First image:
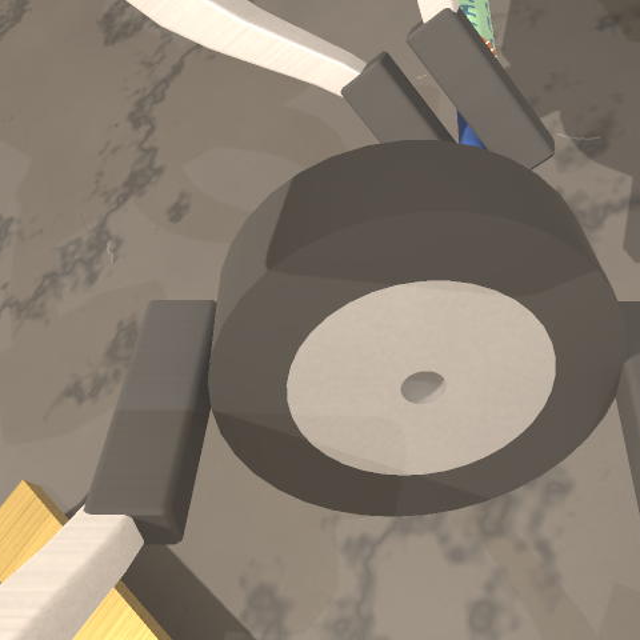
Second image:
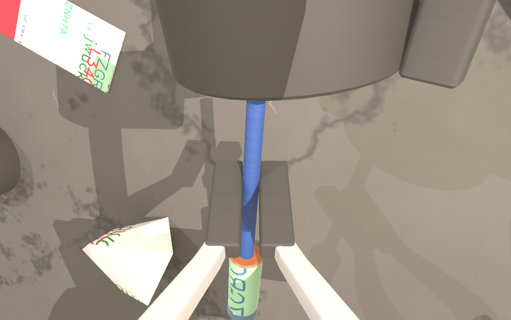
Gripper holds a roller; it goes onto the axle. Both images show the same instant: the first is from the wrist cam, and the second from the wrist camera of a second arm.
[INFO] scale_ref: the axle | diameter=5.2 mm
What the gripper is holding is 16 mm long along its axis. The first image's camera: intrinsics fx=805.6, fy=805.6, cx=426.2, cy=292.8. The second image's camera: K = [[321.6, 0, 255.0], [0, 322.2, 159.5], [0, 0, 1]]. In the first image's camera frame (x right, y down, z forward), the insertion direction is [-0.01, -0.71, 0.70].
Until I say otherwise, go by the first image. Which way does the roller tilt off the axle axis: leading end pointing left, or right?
left
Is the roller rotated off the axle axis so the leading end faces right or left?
left
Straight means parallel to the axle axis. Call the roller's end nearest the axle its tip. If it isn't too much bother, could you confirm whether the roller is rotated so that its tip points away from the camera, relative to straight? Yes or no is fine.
Yes
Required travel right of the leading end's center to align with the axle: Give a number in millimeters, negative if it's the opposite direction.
11.0
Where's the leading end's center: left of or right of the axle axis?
left
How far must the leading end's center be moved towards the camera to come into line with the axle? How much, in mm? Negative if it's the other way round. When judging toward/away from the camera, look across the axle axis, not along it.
-5.5
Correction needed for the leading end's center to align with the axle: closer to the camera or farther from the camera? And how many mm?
farther, 5.5 mm
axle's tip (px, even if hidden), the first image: (484, 258)
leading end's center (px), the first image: (408, 303)
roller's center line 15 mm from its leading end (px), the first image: (422, 383)
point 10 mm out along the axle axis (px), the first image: (489, 306)
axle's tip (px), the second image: (256, 101)
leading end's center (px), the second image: (287, 58)
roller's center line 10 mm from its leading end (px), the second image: (284, 8)
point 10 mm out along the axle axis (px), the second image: (258, 63)
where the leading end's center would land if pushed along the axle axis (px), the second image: (280, 118)
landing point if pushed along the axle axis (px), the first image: (408, 234)
